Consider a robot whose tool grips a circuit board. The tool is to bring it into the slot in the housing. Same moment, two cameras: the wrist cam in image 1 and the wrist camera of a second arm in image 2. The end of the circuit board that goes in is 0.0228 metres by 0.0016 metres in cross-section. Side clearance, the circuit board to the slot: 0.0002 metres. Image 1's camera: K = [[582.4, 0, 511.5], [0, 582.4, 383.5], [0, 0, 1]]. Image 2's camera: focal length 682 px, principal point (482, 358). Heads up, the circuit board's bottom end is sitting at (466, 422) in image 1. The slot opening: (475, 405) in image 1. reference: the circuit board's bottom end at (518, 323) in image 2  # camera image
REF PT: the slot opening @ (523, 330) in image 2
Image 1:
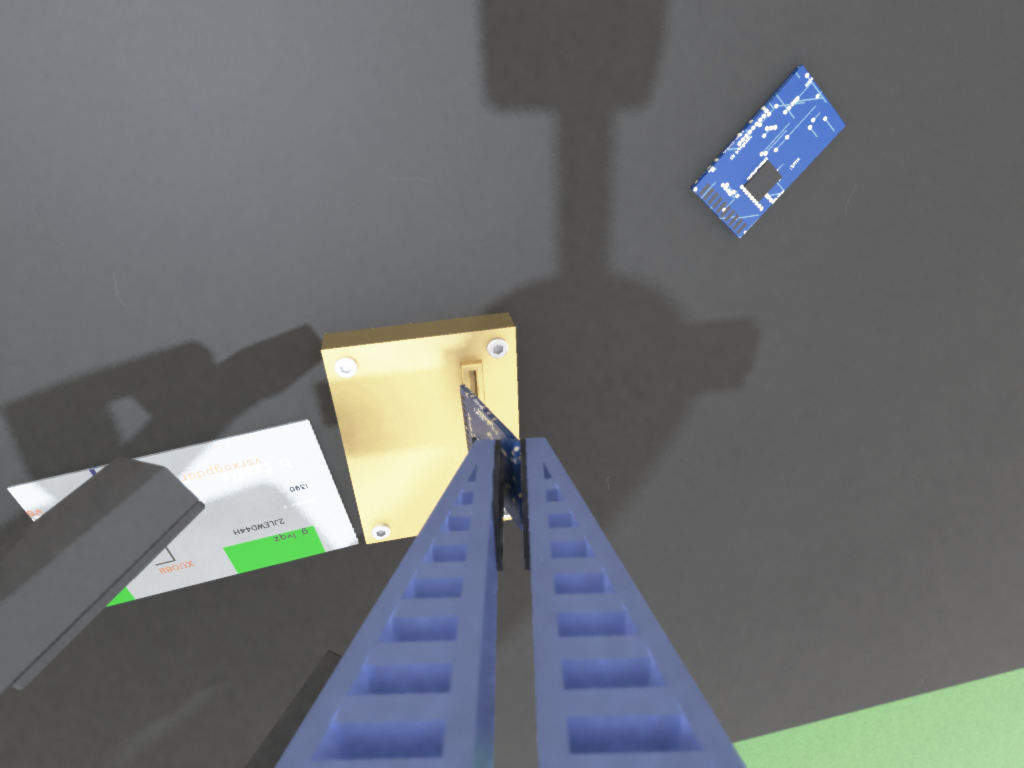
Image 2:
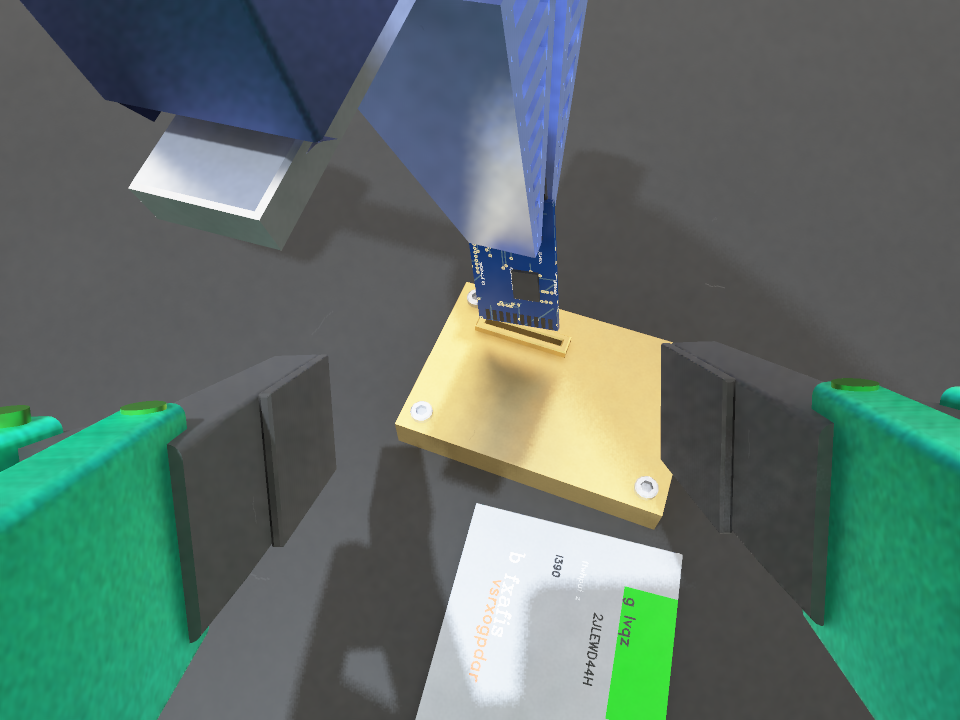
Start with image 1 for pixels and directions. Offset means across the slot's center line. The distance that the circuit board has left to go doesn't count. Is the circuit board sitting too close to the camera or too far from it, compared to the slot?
Too close

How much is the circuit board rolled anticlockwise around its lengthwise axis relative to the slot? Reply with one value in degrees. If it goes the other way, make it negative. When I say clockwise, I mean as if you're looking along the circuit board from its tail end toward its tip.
0

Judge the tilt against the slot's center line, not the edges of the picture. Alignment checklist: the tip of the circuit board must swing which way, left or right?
right

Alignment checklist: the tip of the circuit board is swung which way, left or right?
left

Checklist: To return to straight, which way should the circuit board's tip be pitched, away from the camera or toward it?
The tip should be pitched 9° toward the camera.

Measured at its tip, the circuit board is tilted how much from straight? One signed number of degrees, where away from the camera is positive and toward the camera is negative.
+9°

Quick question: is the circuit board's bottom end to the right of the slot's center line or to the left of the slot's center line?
left

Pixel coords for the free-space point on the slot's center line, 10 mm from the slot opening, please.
(480, 425)

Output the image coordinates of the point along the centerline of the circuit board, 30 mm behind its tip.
(505, 469)

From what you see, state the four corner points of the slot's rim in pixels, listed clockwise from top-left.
(469, 372), (476, 371), (481, 437), (474, 438)

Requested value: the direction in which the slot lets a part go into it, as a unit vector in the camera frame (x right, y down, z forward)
[-0.20, -0.51, 0.84]

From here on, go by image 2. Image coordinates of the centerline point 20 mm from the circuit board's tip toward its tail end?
(513, 263)

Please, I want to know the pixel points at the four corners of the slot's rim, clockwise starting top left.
(486, 316), (562, 339), (560, 345), (484, 321)

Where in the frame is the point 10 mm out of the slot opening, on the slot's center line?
(524, 309)

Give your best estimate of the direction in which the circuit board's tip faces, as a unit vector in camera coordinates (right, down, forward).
[0.11, 0.73, 0.67]

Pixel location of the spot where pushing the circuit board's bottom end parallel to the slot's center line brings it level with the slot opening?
(517, 340)

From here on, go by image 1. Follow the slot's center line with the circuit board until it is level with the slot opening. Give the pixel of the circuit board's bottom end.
(462, 406)

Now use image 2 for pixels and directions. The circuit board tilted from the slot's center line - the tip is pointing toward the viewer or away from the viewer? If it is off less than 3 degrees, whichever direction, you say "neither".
toward
